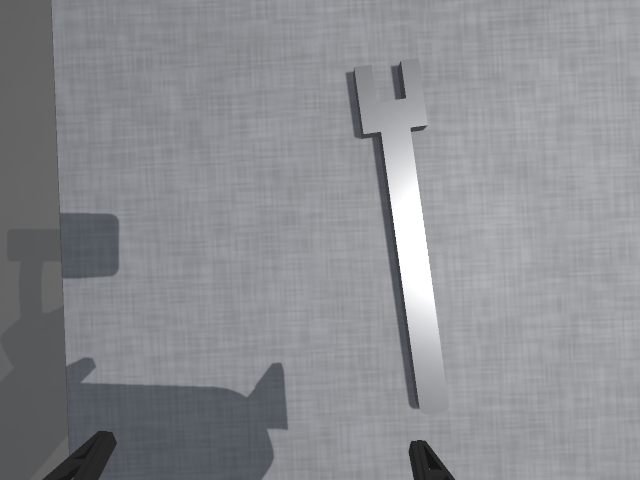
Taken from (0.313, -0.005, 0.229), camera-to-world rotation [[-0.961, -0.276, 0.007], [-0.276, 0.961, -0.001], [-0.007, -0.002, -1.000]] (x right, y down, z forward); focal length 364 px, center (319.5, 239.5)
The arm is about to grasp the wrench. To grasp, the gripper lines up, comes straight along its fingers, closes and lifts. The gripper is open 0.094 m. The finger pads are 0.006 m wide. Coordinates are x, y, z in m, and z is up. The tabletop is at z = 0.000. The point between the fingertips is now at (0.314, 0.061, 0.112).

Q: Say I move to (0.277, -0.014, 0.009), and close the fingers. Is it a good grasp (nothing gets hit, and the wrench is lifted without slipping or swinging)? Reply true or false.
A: true

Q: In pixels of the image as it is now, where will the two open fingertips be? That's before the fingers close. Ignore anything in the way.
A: (306, 241) and (462, 245)

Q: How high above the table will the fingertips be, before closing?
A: 0.009 m

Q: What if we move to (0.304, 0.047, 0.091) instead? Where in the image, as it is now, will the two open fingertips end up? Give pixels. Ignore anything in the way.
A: (185, 377) and (433, 384)
